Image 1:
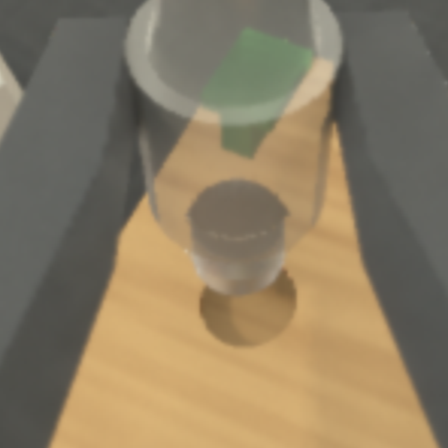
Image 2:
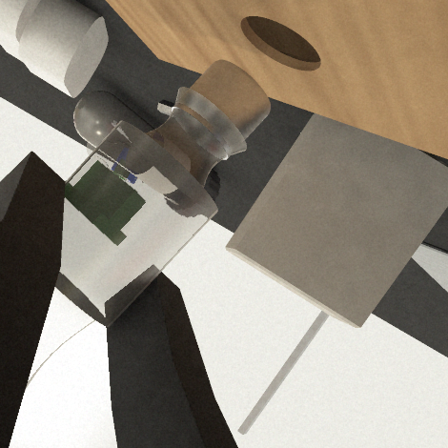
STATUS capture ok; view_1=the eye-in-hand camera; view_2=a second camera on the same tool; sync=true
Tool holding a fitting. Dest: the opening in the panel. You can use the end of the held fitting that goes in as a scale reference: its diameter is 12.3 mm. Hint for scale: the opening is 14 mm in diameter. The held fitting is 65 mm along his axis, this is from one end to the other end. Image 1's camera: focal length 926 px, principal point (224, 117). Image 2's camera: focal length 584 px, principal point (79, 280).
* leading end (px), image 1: (238, 257)
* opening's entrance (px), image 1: (248, 300)
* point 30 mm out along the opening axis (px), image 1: (200, 189)
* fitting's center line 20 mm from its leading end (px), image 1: (236, 173)
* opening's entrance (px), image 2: (279, 44)
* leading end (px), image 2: (242, 86)
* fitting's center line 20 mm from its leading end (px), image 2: (157, 179)
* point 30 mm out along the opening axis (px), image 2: (173, 209)
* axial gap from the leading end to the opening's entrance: 7.4 mm
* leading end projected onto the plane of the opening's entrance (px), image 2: (268, 45)
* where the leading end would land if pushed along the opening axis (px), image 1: (248, 281)
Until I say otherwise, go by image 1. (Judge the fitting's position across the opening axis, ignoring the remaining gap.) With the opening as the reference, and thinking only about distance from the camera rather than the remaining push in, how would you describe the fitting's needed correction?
Closer to the camera
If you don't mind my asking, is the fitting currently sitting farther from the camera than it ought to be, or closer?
farther
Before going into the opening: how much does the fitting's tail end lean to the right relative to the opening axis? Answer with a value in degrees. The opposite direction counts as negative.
+11
